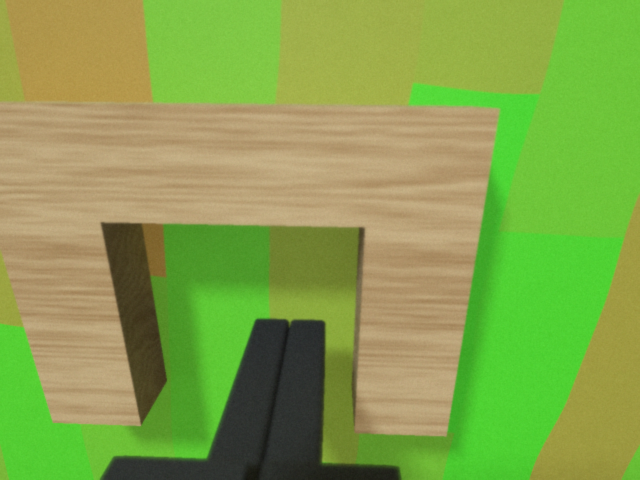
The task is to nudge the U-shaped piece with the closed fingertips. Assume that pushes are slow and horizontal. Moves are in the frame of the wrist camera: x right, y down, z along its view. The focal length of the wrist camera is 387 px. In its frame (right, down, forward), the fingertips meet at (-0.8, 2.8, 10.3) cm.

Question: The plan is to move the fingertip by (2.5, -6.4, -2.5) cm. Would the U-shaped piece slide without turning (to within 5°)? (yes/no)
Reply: no
